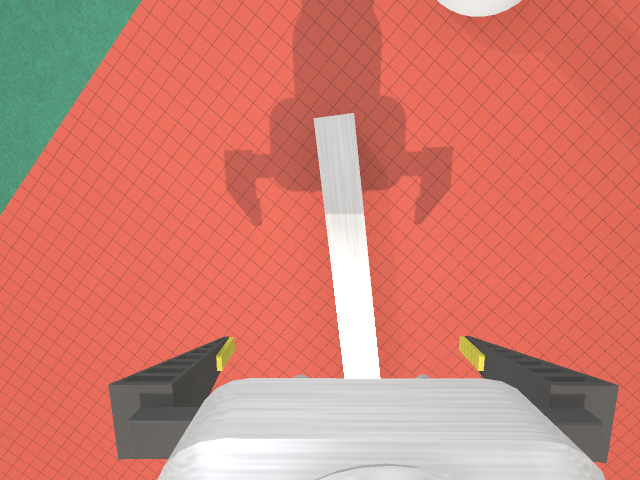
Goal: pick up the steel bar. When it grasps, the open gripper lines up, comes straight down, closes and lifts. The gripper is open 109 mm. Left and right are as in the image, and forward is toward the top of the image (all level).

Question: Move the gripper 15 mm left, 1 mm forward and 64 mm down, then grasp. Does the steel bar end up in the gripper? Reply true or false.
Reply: true

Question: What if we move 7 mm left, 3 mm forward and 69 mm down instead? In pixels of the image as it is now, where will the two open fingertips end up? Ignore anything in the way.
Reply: (257, 291) and (402, 290)

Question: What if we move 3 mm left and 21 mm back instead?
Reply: (230, 381) and (449, 382)

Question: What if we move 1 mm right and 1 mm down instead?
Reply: (238, 342) and (460, 341)

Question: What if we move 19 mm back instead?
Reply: (236, 378) and (455, 379)

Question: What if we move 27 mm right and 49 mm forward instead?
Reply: (287, 245) and (525, 243)

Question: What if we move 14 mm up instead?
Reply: (224, 360) and (475, 360)

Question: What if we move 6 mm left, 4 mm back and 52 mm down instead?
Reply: (252, 308) and (410, 307)

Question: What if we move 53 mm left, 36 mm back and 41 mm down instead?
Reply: (179, 360) and (342, 360)
